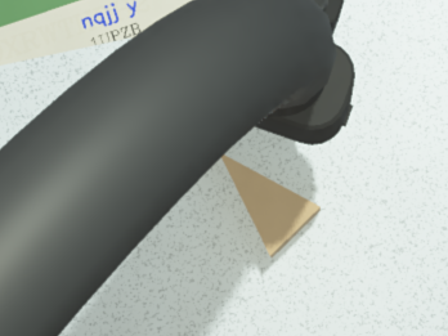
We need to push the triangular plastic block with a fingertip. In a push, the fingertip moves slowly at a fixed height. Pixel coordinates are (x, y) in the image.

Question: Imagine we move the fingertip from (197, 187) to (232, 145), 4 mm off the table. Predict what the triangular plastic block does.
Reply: It slides, and turns clockwise by about 20° (seen from above).
